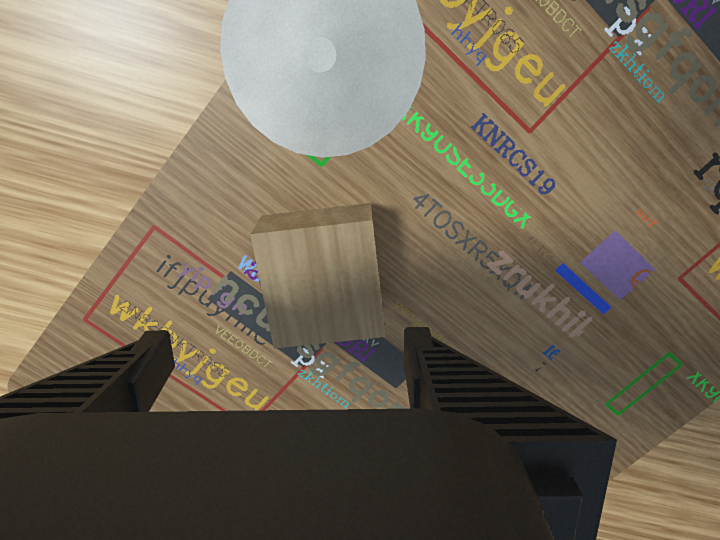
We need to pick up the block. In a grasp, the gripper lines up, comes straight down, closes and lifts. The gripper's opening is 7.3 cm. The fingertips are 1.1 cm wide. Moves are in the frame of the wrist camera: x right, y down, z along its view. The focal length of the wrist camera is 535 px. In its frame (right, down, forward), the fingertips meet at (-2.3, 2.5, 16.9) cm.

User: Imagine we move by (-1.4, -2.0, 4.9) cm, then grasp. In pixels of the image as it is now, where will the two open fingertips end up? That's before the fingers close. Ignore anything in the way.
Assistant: (181, 281) and (360, 278)

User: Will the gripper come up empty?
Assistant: Yes.

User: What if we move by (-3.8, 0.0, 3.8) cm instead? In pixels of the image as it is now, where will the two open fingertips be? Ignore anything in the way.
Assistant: (107, 334) and (296, 332)

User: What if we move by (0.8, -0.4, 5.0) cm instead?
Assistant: (235, 322) and (413, 320)

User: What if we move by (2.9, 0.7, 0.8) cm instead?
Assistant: (270, 366) and (490, 364)
